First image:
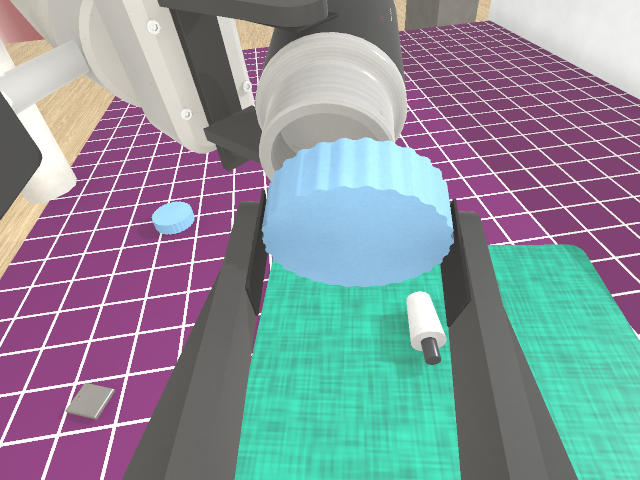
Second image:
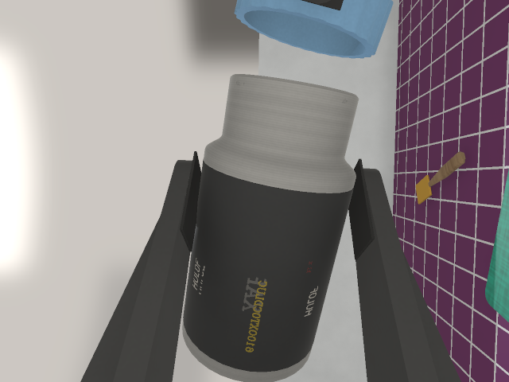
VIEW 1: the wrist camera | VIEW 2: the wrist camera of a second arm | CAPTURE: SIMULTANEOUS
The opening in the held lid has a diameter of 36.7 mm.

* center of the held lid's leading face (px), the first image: (356, 203)
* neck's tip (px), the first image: (326, 161)
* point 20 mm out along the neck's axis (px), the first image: (322, 218)
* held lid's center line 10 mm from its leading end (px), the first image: (355, 238)
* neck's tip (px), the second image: (294, 86)
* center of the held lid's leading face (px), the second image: (303, 35)
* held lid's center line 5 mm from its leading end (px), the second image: (309, 17)
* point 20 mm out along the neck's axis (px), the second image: (309, 8)
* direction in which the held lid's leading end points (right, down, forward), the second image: [-0.27, 0.92, 0.27]
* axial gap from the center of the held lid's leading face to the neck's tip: 14.9 mm
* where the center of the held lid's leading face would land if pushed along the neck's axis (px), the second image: (293, 88)
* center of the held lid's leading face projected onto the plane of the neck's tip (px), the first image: (356, 162)
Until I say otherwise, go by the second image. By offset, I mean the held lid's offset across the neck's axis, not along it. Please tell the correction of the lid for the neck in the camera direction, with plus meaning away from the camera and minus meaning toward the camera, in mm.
-7.9 mm
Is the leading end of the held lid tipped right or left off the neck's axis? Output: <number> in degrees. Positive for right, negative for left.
-6.3
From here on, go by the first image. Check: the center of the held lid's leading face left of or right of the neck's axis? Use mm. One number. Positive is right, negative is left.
7.9
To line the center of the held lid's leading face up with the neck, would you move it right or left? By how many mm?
left, 7.9 mm
